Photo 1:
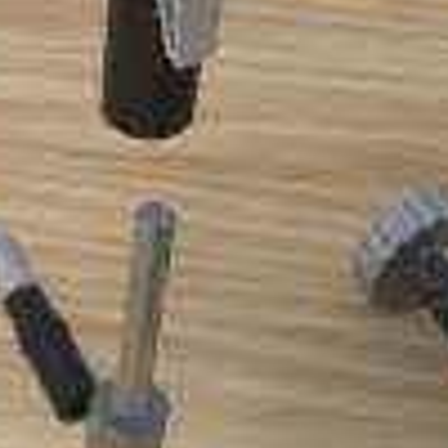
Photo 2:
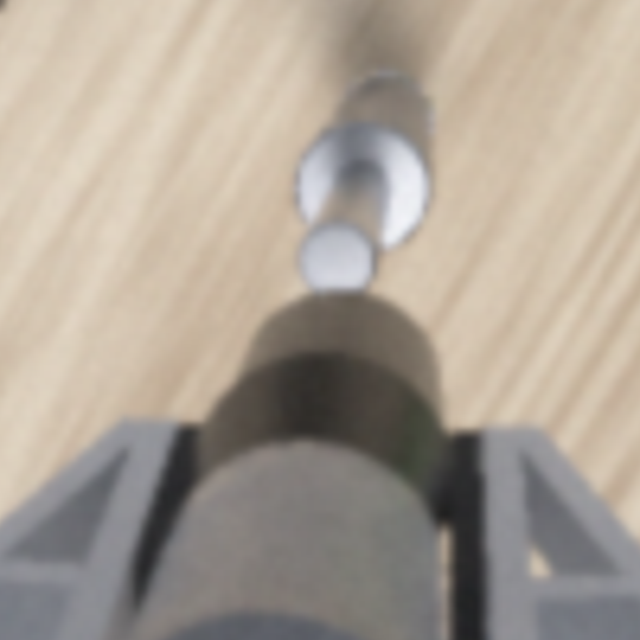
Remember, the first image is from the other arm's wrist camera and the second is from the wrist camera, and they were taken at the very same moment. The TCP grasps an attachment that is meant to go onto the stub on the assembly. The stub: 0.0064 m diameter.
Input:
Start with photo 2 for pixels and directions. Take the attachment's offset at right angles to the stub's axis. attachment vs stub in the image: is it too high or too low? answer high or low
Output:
low
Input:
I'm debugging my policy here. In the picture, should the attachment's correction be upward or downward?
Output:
Upward
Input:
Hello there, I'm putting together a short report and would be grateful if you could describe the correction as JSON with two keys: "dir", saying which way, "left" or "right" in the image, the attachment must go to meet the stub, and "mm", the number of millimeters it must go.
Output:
{"dir": "left", "mm": 1.6}
